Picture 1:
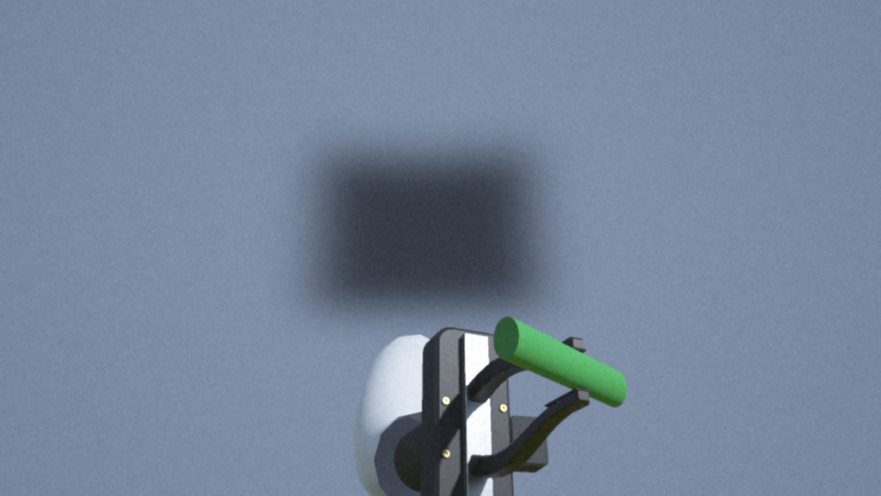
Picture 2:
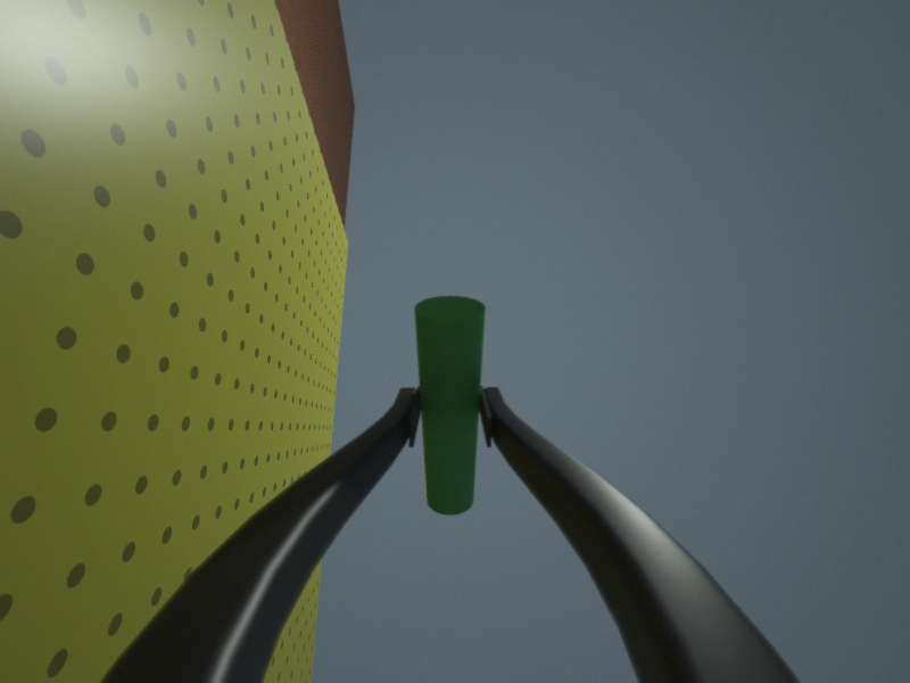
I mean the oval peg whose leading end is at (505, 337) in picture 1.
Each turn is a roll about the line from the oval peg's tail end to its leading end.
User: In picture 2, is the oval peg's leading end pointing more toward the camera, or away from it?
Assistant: Away
